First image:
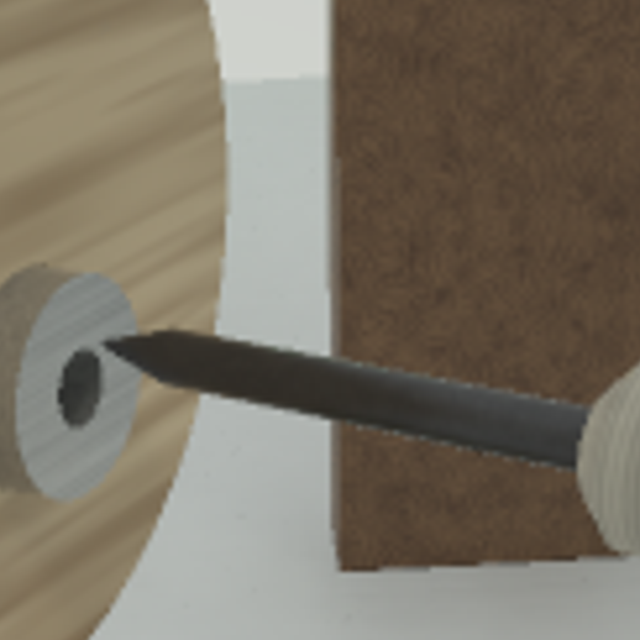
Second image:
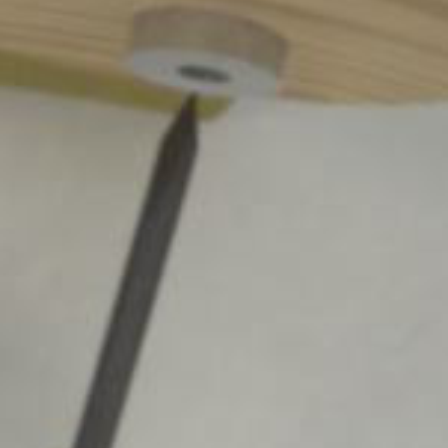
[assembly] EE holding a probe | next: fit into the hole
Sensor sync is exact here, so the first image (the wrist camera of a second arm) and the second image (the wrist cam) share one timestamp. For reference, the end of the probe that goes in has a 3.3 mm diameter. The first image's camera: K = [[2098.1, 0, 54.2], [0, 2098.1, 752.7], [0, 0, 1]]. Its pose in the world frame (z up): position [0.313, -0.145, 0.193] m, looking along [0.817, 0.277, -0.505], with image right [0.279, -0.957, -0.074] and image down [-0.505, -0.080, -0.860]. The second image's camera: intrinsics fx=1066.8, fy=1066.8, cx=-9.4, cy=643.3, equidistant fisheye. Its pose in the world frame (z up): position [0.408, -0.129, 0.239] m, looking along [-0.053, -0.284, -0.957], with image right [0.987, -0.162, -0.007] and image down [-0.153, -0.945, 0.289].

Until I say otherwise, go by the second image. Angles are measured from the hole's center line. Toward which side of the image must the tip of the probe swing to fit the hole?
Left
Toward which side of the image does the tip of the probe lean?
Right
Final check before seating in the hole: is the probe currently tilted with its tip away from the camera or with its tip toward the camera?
It is tilted with its tip 2° away from the camera.
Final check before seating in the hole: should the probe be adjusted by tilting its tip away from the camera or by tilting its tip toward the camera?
It should be adjusted by tilting its tip 2° toward the camera.
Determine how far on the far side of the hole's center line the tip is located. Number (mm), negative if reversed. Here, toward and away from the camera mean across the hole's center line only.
-3.7
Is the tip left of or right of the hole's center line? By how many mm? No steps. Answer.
Left, 0.5 mm
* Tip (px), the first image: (105, 343)
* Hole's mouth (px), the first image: (81, 388)
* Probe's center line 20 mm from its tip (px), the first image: (394, 401)
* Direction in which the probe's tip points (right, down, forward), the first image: [-0.75, -0.27, 0.60]
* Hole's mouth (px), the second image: (203, 74)
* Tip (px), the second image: (194, 92)
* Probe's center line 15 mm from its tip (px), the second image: (146, 259)
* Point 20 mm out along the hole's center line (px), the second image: (169, 295)
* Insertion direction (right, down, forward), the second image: [0.15, -0.95, -0.29]
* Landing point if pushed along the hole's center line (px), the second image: (198, 62)
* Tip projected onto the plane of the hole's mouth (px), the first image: (67, 337)
